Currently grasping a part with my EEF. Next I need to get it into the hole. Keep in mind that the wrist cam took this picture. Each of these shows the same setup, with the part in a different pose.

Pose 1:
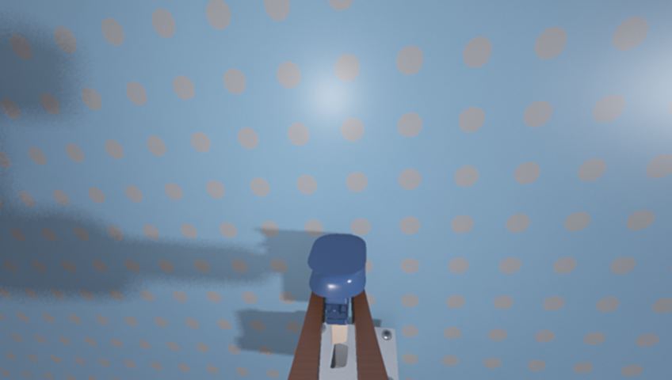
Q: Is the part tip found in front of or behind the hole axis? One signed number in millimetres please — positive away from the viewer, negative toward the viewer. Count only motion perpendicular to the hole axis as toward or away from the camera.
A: 5
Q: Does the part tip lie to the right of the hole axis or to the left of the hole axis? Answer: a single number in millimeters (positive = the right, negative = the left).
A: 0
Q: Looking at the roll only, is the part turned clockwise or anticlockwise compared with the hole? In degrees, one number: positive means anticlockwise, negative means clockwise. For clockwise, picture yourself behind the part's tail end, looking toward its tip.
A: 2
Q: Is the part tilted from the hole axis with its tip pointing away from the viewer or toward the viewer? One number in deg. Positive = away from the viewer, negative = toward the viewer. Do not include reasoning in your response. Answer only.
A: -3
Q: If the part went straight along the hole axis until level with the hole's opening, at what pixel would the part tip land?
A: (340, 346)
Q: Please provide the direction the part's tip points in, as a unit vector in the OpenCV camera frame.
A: [0.01, 0.94, 0.34]

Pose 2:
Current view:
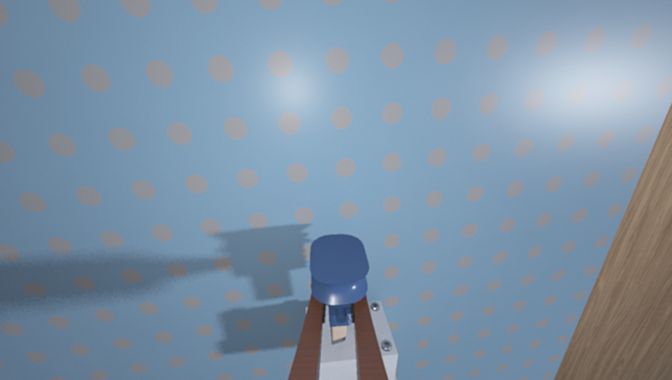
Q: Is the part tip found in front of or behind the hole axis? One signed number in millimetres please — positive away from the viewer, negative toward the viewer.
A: -3
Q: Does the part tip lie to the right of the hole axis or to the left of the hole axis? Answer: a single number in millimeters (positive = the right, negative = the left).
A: 0
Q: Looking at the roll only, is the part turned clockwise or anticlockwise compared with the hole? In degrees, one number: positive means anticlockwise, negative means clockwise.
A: -2
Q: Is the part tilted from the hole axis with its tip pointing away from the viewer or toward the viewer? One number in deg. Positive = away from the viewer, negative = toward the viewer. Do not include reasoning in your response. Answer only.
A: 3
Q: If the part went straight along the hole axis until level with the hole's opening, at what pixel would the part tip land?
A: (338, 336)
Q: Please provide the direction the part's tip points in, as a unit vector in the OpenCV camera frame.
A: [-0.01, 0.90, 0.44]

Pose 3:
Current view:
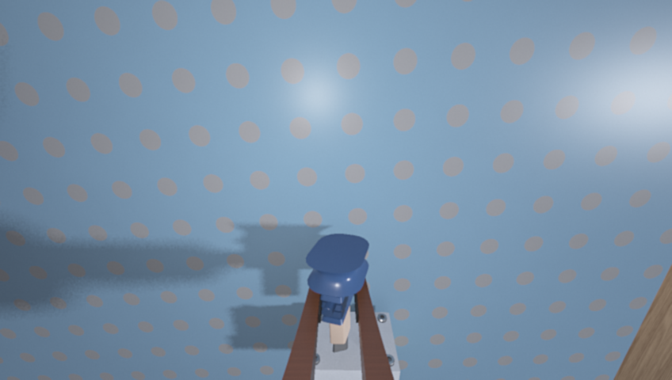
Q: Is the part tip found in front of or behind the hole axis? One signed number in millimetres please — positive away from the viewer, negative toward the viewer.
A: -5
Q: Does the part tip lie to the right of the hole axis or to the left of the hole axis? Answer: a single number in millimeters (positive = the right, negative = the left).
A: 0
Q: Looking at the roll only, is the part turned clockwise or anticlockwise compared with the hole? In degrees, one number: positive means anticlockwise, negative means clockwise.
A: -16
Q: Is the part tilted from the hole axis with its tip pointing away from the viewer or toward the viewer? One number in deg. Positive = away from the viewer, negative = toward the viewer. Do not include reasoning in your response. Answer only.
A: -4
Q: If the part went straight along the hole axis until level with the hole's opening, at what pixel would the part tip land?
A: (340, 346)
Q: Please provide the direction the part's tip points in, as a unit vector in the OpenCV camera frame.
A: [0.02, 0.95, 0.31]

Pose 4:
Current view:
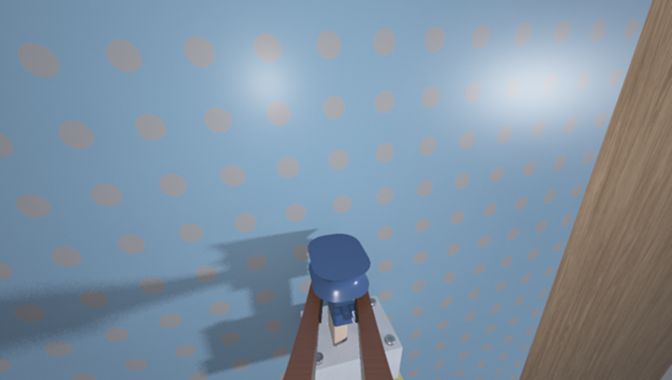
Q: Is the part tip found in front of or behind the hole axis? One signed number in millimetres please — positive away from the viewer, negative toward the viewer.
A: 0
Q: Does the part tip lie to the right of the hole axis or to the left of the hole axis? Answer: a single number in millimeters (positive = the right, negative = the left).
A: 0
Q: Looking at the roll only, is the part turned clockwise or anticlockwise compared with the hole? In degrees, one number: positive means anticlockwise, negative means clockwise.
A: 0
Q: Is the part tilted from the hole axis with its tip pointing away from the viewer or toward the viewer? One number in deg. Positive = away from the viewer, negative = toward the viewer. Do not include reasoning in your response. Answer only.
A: 0
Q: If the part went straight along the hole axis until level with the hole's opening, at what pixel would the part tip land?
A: (337, 332)
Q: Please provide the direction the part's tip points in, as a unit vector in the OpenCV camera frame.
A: [-0.01, 0.92, 0.39]

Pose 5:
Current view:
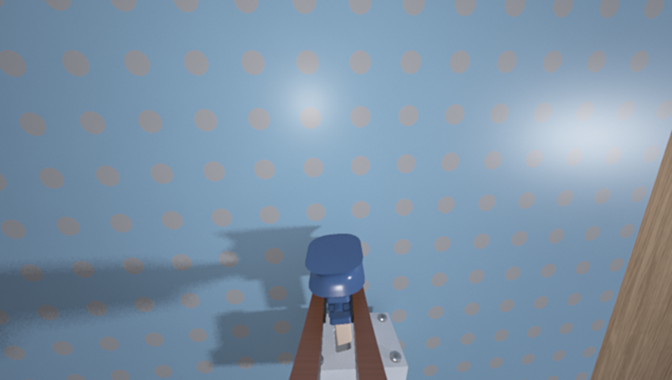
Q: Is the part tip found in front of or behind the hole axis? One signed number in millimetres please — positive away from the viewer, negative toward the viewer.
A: 1
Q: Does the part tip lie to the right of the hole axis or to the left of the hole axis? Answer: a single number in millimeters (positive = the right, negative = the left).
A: 1
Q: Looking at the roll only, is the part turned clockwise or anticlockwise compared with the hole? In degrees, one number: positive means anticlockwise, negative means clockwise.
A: -5
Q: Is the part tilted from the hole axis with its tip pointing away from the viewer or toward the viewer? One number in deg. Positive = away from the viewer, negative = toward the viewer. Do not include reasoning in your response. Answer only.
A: 4
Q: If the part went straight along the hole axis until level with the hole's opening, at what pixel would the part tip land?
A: (344, 337)
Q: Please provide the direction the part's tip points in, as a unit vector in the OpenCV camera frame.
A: [0.10, 0.94, 0.32]
